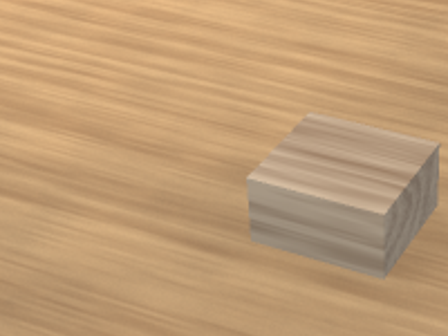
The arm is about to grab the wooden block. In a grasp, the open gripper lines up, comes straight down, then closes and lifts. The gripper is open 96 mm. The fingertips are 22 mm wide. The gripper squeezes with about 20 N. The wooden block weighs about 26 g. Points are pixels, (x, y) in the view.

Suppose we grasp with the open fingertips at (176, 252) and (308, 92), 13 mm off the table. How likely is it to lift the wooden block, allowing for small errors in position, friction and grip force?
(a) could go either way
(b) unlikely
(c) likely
a
